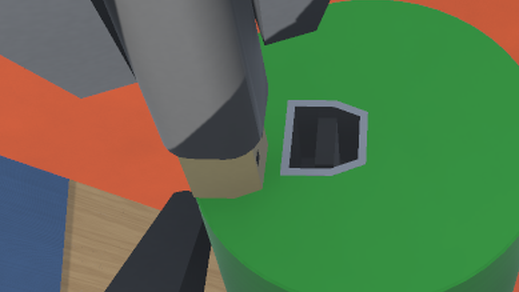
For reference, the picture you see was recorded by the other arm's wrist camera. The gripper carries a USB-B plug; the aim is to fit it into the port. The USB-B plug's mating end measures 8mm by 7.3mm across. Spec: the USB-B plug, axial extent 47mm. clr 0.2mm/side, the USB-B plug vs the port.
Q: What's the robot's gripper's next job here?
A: Swing the USB-B plug's tail end 3° away from the camera, pivoting on its tip. Shift the USB-B plug 1.1 cm right and 0.2 cm away from the camera. Then push it straight in.
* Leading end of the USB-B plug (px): (232, 166)
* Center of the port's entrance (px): (325, 137)
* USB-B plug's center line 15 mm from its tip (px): (211, 97)
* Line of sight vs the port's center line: 32°
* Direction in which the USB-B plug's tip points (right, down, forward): [-0.06, 0.57, 0.82]
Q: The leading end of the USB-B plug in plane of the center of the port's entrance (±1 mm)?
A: Yes
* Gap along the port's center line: 0.0 cm
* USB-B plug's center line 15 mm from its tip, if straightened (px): (213, 91)
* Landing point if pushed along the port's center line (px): (233, 168)
